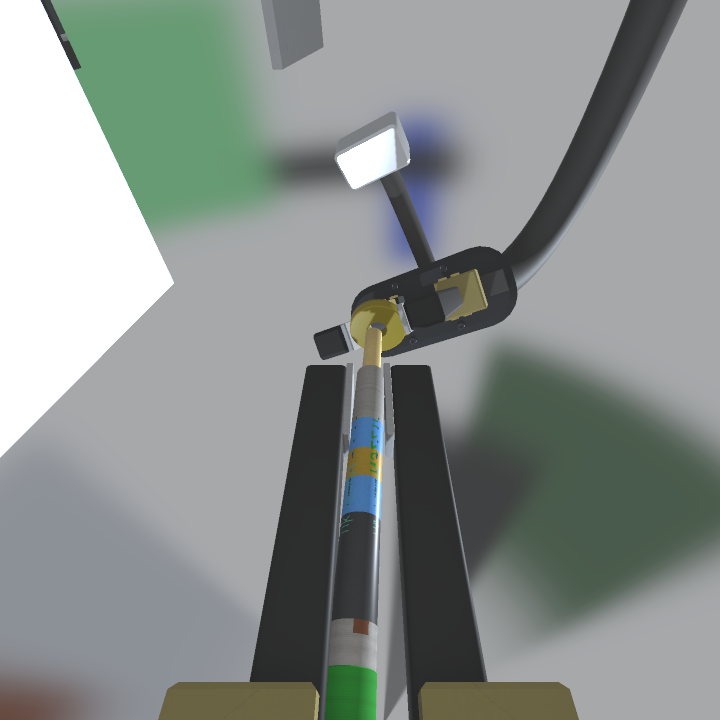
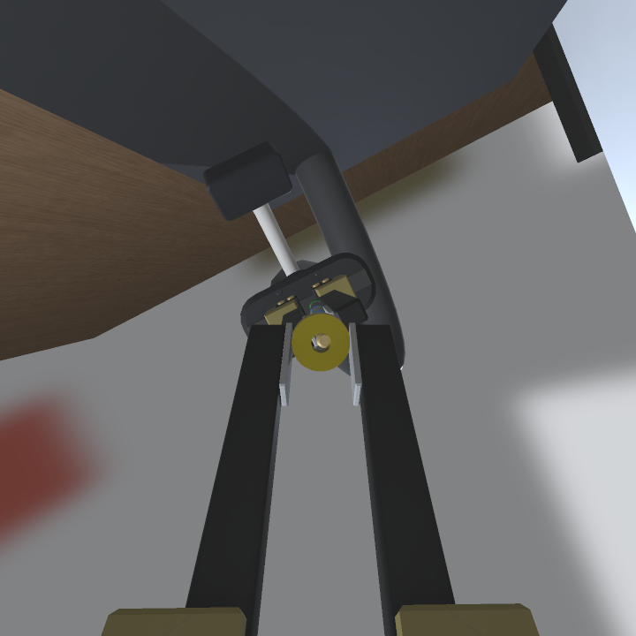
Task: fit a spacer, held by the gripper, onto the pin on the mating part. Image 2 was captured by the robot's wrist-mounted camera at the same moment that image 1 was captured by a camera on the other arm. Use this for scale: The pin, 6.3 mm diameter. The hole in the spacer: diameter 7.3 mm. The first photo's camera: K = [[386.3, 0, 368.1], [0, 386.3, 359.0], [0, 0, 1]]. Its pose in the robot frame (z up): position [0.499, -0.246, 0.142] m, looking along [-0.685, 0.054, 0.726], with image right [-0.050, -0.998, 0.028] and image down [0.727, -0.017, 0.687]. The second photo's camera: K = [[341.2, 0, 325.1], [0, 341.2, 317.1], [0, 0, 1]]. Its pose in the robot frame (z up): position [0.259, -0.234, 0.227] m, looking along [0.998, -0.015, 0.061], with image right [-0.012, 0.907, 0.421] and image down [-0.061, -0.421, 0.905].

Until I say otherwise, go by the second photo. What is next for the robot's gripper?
Shift the spacer 2 mm right. Then slide it straight on.
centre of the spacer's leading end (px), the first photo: (377, 330)
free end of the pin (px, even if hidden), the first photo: (373, 332)
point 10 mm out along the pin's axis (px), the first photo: (374, 317)
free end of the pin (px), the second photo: (324, 340)
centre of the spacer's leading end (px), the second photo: (320, 340)
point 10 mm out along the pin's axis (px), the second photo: (326, 346)
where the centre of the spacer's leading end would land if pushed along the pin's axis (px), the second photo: (320, 340)
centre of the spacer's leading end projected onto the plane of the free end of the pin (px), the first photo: (377, 330)
